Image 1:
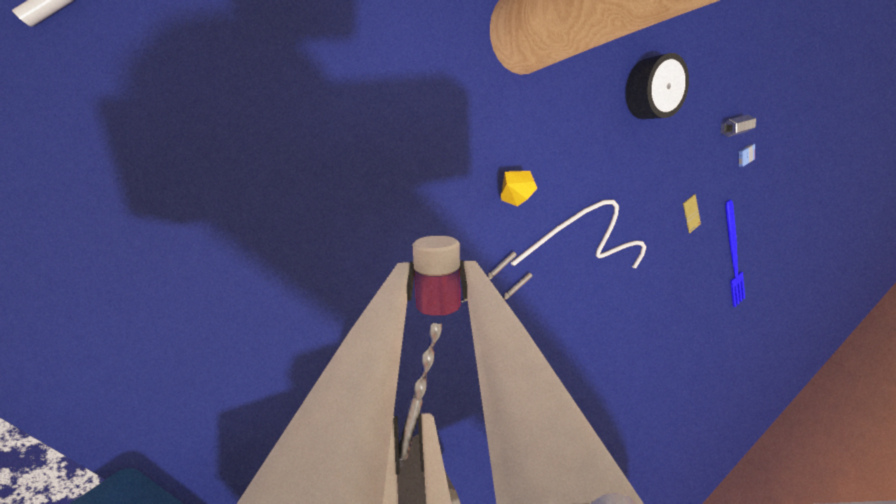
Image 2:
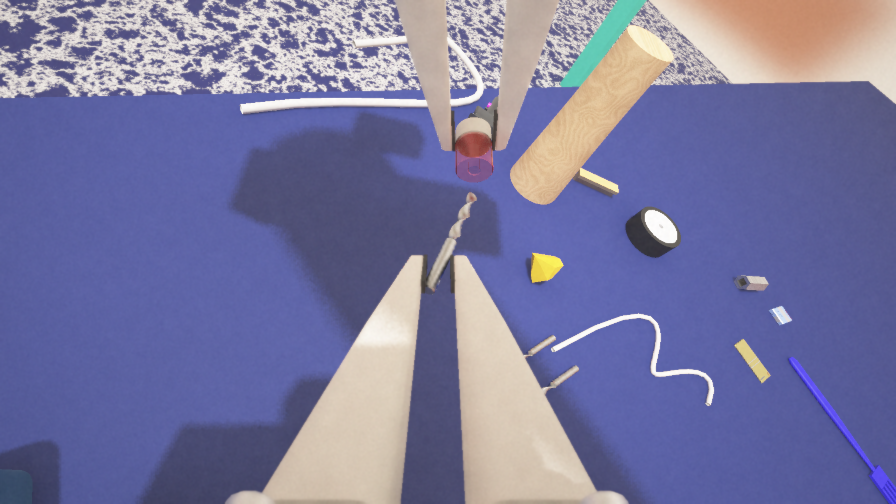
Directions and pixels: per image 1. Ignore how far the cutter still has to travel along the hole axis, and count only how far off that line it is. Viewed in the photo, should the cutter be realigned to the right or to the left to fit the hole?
Right
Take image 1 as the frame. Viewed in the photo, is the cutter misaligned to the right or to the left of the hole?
Left
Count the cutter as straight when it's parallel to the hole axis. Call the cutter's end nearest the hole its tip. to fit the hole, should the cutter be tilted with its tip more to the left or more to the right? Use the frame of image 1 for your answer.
left
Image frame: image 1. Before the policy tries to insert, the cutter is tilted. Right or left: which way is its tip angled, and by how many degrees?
Right, 17 degrees
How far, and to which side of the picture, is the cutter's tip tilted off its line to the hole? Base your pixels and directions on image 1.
17° to the right
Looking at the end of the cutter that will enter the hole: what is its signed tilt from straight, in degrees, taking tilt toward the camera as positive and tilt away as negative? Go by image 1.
-16°
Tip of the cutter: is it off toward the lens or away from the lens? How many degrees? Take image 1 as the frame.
Away from the lens, 16°
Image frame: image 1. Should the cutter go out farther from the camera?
No
